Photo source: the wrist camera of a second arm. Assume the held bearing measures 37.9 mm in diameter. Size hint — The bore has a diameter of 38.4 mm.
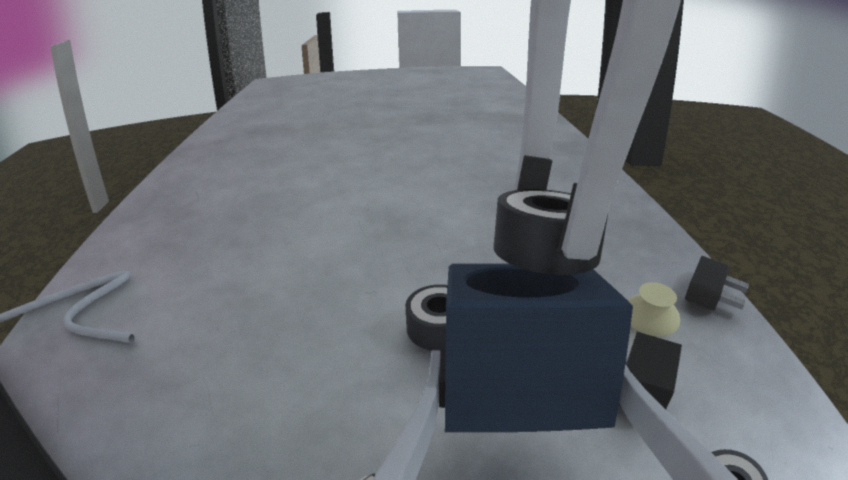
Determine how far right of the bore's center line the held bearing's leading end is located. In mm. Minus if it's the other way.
9
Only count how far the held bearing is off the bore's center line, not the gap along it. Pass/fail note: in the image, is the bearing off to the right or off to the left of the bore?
Off to the right
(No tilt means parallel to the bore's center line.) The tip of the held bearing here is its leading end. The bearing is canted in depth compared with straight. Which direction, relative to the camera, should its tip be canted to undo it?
Toward the camera
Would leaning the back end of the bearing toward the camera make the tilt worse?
Yes
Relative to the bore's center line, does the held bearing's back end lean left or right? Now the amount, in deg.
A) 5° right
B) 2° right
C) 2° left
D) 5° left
A
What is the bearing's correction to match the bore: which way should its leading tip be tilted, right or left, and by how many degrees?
Right, 5 degrees
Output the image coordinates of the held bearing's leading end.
(547, 251)
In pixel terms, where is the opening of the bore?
(521, 280)
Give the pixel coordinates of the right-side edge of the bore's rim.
(576, 282)
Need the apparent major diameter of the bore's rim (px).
110
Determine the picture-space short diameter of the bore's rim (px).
30
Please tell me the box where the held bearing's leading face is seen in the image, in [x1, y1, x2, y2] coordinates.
[493, 232, 599, 274]
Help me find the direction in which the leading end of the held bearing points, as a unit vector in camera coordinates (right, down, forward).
[-0.03, 0.93, 0.36]
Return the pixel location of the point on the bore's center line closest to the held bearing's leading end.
(522, 253)
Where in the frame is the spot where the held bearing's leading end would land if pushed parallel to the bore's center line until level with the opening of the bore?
(545, 277)
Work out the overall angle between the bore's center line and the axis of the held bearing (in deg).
11
